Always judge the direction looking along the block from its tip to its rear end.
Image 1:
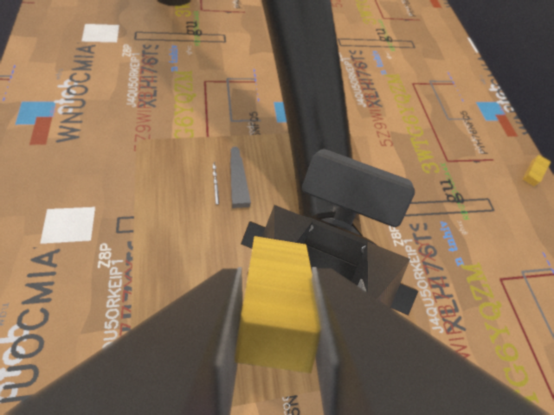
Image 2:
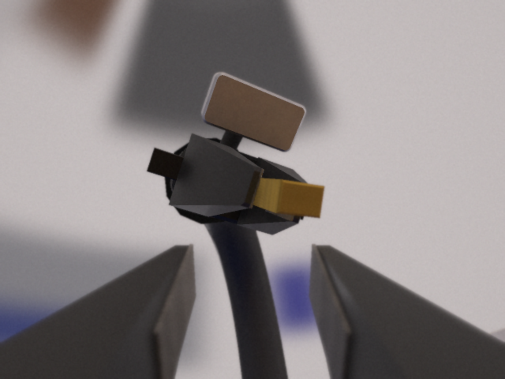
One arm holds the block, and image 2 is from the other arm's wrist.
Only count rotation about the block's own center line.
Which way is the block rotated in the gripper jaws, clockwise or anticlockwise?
anticlockwise

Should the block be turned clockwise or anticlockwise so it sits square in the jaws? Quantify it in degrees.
10 deg clockwise
